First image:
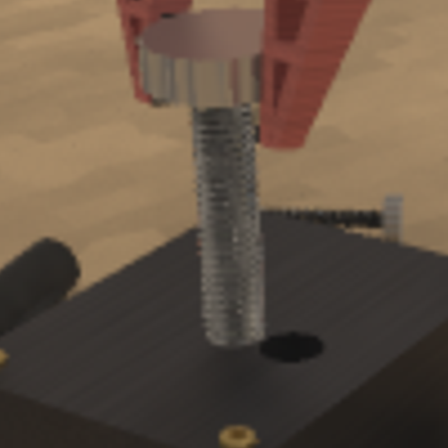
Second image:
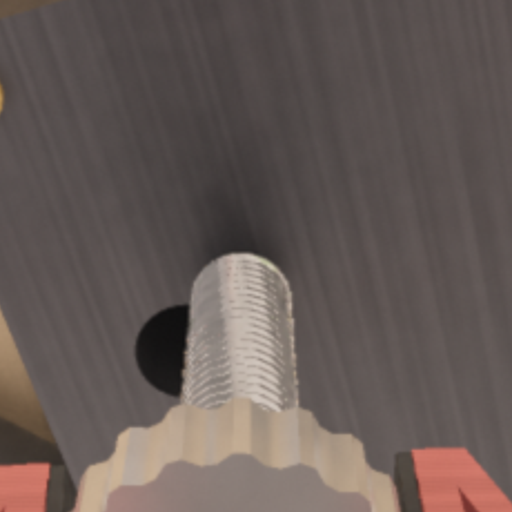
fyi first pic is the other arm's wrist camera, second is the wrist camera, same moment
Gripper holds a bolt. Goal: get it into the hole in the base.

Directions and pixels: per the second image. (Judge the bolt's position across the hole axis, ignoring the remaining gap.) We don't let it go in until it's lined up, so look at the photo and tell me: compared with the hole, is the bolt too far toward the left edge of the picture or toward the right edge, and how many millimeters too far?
Toward the right edge, 5.5 mm
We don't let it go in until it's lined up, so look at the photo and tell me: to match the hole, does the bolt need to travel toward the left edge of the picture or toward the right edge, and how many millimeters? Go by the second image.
Toward the left edge, 5.5 mm
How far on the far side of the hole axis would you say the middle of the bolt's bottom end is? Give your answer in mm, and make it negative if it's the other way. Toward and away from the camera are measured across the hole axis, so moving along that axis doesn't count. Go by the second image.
-7.3
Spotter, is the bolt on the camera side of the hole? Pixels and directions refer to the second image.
Yes
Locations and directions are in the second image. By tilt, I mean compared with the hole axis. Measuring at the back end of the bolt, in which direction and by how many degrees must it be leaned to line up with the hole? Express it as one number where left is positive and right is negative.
-2°
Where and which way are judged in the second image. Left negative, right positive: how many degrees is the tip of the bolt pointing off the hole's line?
2°
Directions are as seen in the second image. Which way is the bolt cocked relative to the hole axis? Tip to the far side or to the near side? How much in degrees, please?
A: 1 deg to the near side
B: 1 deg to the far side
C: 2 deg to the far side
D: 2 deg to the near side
C
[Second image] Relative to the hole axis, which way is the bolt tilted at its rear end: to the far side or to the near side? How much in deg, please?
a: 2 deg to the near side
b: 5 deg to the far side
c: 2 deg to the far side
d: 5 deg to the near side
a
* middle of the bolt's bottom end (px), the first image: (235, 333)
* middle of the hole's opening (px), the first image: (292, 347)
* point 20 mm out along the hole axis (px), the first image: (288, 235)
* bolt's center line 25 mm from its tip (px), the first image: (227, 194)
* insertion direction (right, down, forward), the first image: [0.05, 0.85, 0.52]
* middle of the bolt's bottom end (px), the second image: (241, 299)
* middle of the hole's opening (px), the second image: (187, 352)
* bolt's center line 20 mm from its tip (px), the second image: (239, 391)
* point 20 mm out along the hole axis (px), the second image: (187, 455)
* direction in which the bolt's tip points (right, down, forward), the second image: [-0.01, -0.54, 0.84]
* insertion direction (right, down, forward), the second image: [-0.05, -0.57, 0.82]
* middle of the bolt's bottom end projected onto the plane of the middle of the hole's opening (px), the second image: (240, 285)
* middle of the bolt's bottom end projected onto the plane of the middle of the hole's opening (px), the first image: (236, 350)
